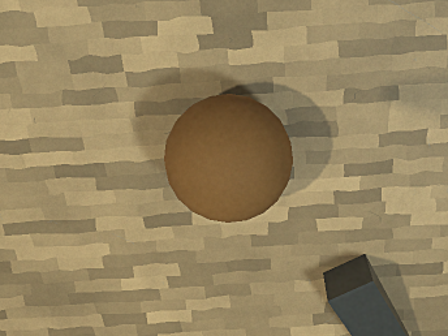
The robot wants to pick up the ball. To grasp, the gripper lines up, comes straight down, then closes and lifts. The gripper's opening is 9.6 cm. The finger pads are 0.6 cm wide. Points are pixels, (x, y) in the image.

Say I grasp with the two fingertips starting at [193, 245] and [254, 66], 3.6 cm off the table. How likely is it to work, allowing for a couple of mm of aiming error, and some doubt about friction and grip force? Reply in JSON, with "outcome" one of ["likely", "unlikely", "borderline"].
{"outcome": "likely"}
